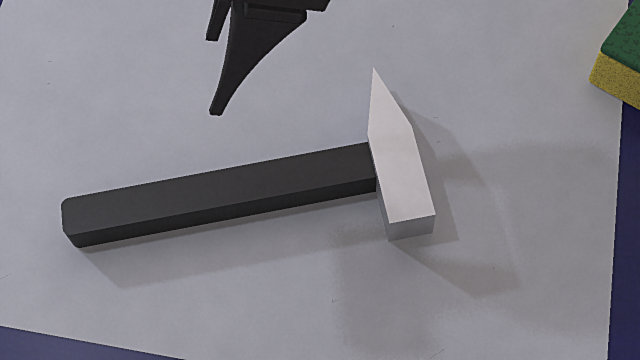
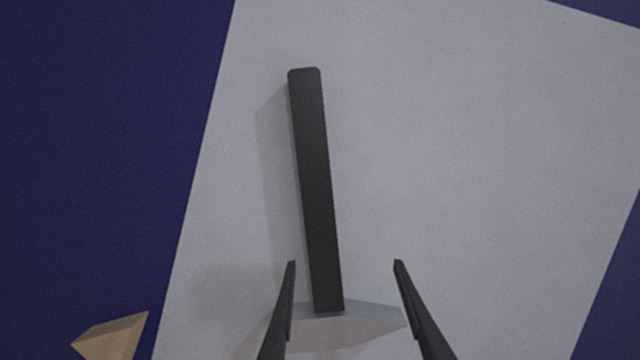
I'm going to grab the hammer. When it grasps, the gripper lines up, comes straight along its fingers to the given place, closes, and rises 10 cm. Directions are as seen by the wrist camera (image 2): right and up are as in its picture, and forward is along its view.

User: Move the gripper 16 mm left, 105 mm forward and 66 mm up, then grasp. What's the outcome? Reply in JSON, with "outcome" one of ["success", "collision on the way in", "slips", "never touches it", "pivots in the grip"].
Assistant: {"outcome": "pivots in the grip"}

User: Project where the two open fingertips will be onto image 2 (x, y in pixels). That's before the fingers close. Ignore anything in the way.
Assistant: (286, 142) and (340, 141)

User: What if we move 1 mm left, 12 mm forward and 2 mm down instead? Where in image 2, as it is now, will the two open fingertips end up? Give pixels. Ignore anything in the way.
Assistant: (295, 261) and (385, 260)

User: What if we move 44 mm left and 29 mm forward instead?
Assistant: (217, 249) and (296, 248)

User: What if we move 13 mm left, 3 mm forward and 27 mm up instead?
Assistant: (265, 203) and (361, 201)

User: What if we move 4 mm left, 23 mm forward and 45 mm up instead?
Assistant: (291, 164) and (374, 163)

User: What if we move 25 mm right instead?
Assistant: (352, 264) and (449, 263)

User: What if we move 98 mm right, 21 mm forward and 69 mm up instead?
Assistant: (495, 114) and (579, 113)

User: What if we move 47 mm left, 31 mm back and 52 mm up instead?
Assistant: (144, 134) and (271, 133)

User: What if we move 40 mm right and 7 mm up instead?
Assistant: (389, 248) and (486, 247)
